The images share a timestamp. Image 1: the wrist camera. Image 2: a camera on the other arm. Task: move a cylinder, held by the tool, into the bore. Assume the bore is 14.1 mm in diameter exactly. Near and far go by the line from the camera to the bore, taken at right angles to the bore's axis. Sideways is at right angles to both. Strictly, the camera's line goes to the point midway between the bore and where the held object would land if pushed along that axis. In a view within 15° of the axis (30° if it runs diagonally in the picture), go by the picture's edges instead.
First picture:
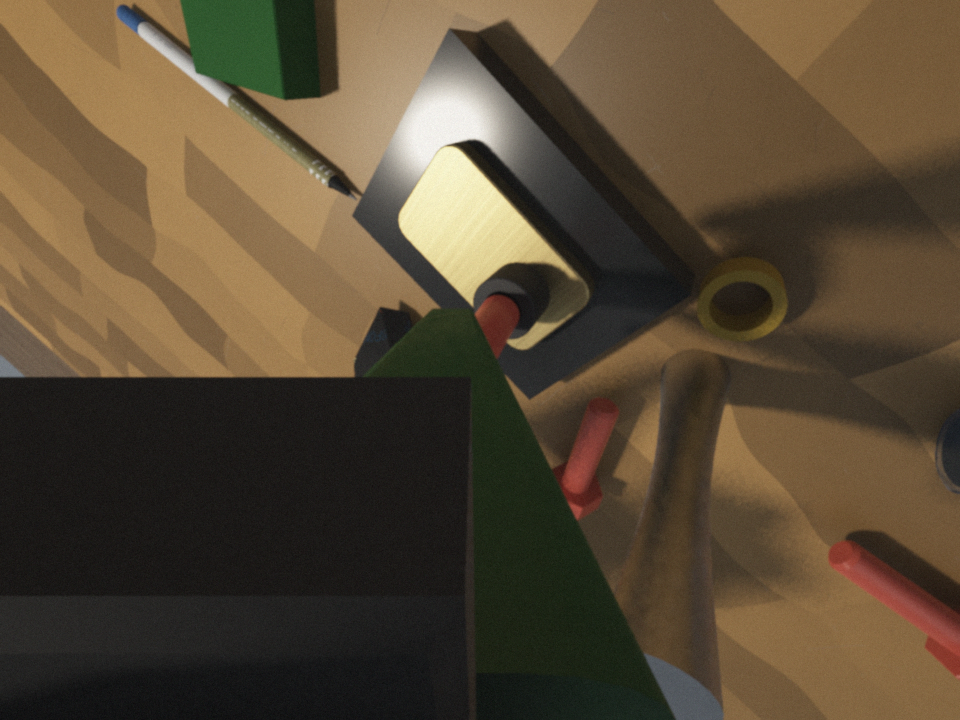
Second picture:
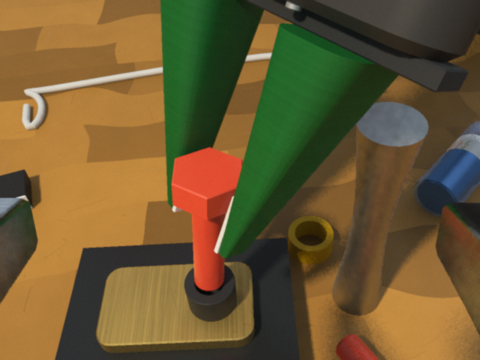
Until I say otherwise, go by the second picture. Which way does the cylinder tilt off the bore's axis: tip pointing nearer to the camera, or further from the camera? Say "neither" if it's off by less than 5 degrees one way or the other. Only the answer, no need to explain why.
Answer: neither
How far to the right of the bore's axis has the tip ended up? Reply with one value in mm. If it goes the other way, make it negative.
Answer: 0
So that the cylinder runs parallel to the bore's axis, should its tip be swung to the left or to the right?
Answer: right
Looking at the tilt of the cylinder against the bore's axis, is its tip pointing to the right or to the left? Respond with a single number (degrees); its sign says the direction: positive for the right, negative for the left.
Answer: -6
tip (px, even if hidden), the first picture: [501, 311]
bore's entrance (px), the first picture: [502, 310]
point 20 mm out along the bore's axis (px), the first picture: [476, 337]
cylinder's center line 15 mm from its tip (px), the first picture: [488, 332]
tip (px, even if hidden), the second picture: [209, 280]
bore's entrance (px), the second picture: [209, 281]
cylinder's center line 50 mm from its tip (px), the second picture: [208, 202]
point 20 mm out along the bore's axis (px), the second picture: [204, 256]
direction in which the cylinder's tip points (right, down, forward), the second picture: [-0.04, 0.75, 0.66]
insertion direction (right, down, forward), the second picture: [0.06, 0.70, 0.72]
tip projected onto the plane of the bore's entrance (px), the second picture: [209, 281]
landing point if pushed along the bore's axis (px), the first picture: [502, 310]
